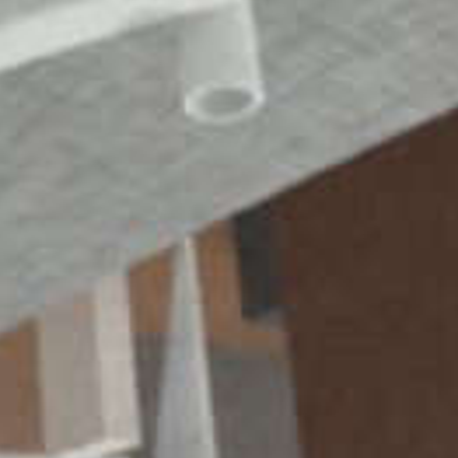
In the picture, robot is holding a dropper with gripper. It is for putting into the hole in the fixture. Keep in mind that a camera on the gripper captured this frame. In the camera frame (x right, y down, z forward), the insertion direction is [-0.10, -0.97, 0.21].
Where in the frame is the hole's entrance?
(223, 102)

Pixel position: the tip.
(185, 238)

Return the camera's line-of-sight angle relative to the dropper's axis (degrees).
70

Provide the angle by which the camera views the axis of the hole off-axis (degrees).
61

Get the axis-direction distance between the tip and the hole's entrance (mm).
26.9

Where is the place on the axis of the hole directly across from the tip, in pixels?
(242, 249)

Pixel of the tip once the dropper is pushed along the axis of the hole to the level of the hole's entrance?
(169, 86)

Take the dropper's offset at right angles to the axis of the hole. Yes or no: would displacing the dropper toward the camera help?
No

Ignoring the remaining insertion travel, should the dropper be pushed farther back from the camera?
Yes.

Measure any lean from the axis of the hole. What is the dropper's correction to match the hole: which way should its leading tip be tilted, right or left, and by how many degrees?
Left, 6 degrees

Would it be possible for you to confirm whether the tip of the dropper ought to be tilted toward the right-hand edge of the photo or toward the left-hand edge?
It ought to be tilted toward the left-hand edge.

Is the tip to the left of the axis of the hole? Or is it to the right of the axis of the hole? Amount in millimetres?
8.6 mm left

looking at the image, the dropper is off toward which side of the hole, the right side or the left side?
the left side
